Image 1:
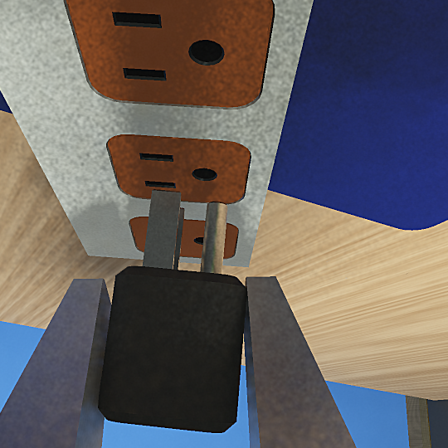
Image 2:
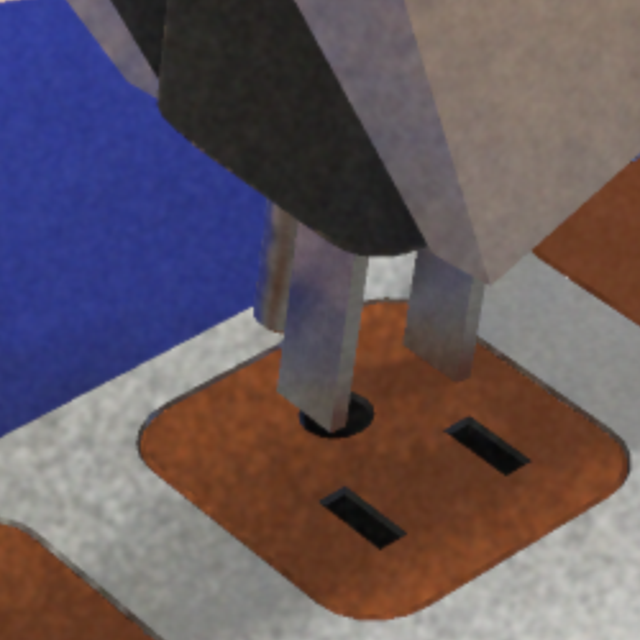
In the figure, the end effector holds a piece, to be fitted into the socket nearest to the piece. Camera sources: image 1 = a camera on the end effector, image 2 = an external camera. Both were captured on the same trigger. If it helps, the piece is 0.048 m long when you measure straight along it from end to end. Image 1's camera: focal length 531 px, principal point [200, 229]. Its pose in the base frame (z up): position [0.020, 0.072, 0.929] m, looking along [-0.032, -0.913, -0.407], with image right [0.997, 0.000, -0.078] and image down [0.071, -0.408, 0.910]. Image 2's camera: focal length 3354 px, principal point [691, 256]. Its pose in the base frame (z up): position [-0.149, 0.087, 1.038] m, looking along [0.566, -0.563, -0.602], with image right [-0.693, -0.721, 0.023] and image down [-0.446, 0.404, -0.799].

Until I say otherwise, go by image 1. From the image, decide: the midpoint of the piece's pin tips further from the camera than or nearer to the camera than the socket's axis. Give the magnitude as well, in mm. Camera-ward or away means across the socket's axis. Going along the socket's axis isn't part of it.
nearer, 2 mm
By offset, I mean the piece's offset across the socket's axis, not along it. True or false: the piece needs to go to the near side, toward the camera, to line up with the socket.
False
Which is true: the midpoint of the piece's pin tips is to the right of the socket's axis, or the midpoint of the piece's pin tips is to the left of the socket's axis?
right
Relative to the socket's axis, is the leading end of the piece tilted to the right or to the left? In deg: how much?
right, 1°
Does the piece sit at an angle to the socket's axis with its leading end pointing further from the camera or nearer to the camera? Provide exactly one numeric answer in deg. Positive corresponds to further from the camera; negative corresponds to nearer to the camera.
-10
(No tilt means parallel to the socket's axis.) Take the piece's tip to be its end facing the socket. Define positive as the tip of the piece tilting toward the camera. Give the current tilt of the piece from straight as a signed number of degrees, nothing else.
10
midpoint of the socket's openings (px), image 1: [179, 173]
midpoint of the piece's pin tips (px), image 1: [191, 201]
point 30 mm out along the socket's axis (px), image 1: [166, 294]
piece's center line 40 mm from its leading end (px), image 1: [172, 383]
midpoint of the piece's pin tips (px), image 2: [331, 356]
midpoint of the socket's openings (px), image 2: [383, 449]
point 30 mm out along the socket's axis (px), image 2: [370, 137]
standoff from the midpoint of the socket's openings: 8 mm
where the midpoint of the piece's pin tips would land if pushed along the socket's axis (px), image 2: [335, 438]
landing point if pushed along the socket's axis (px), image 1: [194, 169]
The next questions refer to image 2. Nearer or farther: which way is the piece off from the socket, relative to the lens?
Farther
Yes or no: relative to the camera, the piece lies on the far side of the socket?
Yes
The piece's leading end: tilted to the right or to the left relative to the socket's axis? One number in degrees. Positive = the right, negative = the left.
-9
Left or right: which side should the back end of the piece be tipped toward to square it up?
Left
